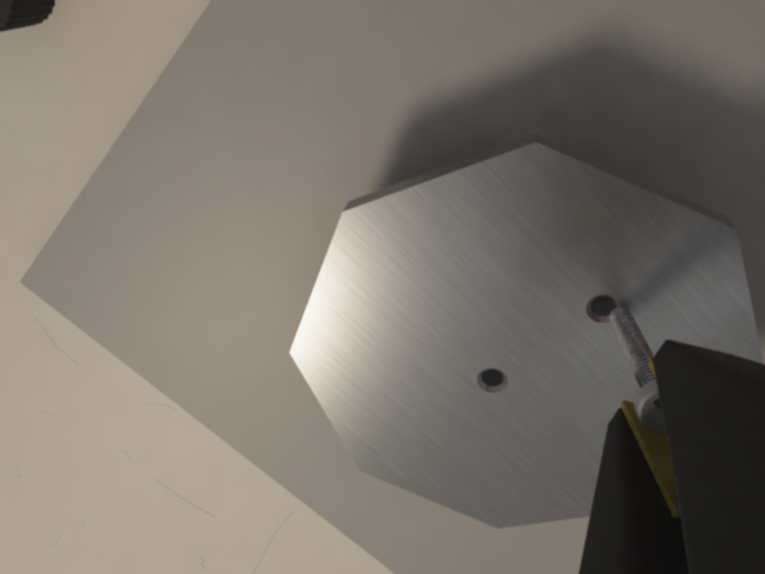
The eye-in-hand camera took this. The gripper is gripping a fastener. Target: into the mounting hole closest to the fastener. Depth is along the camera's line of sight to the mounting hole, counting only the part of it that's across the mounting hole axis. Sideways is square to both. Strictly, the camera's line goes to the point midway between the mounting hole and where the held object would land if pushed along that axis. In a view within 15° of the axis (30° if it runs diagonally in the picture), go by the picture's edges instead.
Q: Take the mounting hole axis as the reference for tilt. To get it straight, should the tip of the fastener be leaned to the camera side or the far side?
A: Lean it 7° to the camera side.
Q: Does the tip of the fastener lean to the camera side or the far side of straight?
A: It leans to the far side, by 7°.
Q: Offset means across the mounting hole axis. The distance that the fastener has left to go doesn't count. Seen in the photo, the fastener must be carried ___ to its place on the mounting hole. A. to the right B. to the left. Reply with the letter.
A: B
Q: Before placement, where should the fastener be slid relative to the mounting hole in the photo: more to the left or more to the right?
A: It should be slid more to the left.
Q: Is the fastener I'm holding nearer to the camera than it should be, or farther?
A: It's farther than it should be.
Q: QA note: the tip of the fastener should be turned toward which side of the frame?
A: Right
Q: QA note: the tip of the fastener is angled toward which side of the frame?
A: Left
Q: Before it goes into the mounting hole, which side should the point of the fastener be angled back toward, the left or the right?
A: It should be angled back toward the right.
